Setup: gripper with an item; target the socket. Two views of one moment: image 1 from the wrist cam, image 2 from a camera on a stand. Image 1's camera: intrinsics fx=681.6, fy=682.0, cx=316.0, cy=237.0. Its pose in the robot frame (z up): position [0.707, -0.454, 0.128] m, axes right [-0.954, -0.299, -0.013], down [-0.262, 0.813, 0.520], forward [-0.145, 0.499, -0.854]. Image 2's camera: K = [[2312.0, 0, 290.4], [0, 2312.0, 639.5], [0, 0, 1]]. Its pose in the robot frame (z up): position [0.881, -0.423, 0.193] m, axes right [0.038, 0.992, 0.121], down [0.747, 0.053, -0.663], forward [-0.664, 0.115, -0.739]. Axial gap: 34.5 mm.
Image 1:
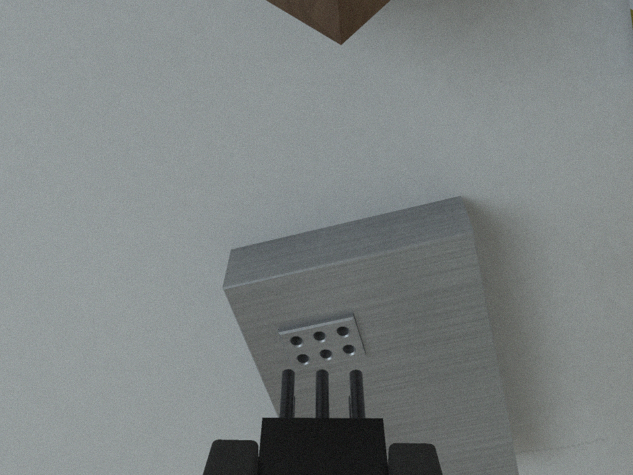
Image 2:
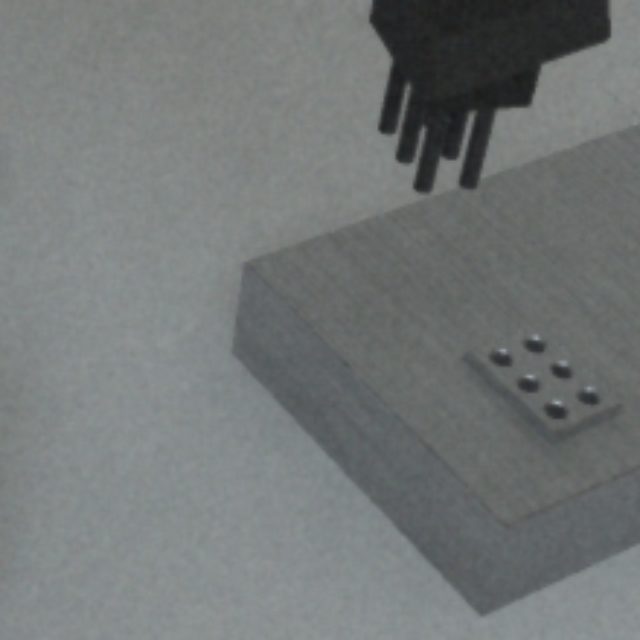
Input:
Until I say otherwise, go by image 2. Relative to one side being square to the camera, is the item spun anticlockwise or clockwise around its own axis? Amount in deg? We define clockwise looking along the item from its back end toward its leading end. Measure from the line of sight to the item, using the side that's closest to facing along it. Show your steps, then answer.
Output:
Across its leading end, its midline runs from [398, 158] to [455, 154]
Square to the camera, that would run from [396, 149] to [457, 163]
So it's rolled about 29° anticlockwise
Answer: 29° anticlockwise

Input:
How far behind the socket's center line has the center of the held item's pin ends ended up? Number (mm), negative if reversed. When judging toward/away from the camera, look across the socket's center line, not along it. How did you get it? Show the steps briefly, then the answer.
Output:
Image 2: leading end at [427, 156], socket at [545, 376]
Image 1: leading end at [321, 386], socket at [322, 346]
Let g be the gap along the axis, d the offset away from image 2's camera, and s the offset to the right in image 2
s ≈ -18.2 mm
In image 2 it looks 18.8 mm out along the axis: 0.77 g + 0.64 d + 0.03 s = 18.8
In image 1 it looks -0.1 mm across the axis (right is positive): 0.86 d - 0.52 s = -0.1
Solving: g = 34.4 mm, d = -11.1 mm
Answer: -11.1

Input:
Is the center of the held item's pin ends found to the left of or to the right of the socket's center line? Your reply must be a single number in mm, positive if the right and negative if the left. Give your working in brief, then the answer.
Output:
Leading end at [427, 156], socket at [545, 376]
Gap along the axis ≈ 34.5 mm
Pushed straight in, it lands at [377, 402]
Its miss has a component of 157.4 px to the left
Scale that way ≈ 8.64 px/mm
Offset = 157.4 / 8.64 = 18.2 mm
Answer: -18.2

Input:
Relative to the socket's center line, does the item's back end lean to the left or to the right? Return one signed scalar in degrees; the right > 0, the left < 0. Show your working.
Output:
Leading end at [427, 156]
10 mm back along its center line: [446, 74]
If it were straight, that would be at [443, 74]
The difference has a component of 2.3 px to the right
At about 9.97 px/mm, that's 2.3 / 9.97 = 0.2 mm
Its back end leans asin(0.2 / 10) = 1° that way, so its leading end points to the left
Answer: 1

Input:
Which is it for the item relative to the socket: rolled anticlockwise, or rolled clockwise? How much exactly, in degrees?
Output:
16° clockwise

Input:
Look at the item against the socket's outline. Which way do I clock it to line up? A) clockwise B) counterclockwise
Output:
B

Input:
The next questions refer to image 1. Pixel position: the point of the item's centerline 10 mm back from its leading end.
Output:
[322, 438]

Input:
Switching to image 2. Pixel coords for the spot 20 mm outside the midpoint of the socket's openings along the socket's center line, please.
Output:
[582, 242]

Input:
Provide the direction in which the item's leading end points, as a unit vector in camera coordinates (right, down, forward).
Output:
[-0.15, 0.68, 0.72]

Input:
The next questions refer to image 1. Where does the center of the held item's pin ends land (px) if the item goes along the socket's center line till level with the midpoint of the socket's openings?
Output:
[323, 262]
